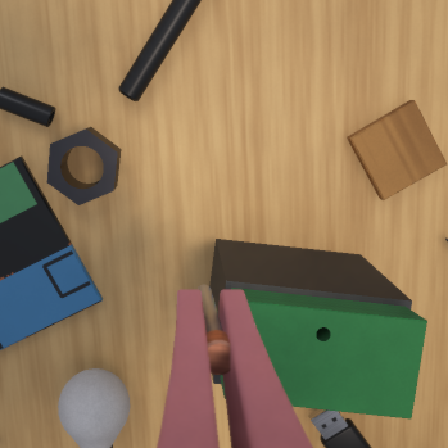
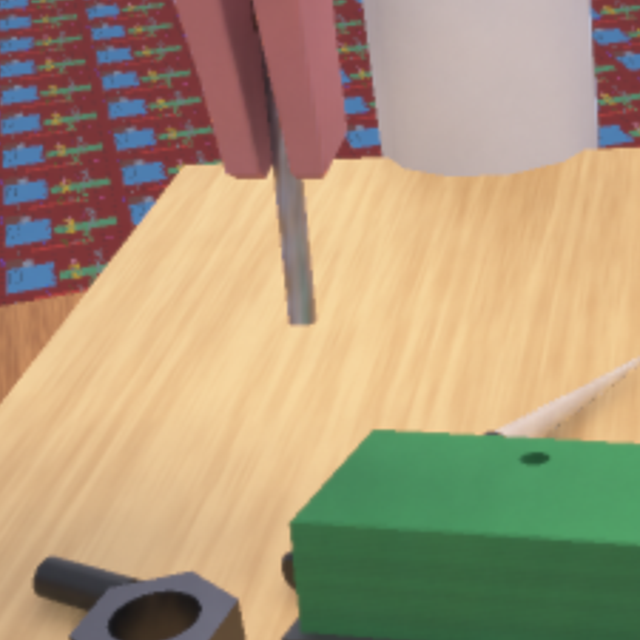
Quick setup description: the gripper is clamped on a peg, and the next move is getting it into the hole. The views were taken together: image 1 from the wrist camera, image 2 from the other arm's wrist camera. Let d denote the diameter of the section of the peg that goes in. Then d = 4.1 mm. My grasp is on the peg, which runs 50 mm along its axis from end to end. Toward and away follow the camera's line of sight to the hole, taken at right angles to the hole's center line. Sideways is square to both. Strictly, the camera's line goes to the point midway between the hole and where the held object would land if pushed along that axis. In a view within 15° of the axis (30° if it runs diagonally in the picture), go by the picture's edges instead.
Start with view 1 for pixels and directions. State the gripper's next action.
Move the peg 22.7 mm right and 32.6 mm away from the camera. Then push it straight in.
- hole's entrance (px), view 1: (323, 334)
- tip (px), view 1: (203, 291)
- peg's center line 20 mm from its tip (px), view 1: (208, 312)
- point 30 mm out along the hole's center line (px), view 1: (356, 373)
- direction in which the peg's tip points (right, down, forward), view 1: [0.00, -0.11, 0.99]
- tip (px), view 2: (302, 321)
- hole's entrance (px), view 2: (534, 458)
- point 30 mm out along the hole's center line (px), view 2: (523, 251)
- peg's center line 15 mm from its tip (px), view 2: (293, 223)
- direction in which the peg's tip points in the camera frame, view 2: [0.03, 0.95, 0.32]
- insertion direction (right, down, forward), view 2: [0.03, 0.95, 0.32]
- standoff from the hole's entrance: 14.3 mm
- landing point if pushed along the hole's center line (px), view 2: (312, 411)
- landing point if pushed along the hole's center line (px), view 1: (201, 280)
